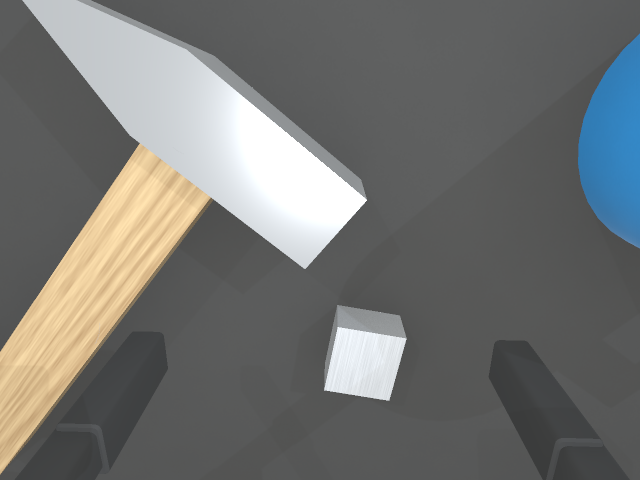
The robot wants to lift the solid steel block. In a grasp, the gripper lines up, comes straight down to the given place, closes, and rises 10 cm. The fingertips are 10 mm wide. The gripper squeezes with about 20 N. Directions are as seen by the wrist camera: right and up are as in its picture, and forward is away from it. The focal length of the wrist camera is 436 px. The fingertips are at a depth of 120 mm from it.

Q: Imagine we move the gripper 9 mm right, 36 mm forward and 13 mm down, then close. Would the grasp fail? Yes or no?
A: No

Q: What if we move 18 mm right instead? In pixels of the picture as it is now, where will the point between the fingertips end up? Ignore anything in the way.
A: (394, 355)

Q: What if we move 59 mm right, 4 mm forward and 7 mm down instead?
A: (534, 377)

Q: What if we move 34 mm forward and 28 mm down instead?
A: (325, 410)
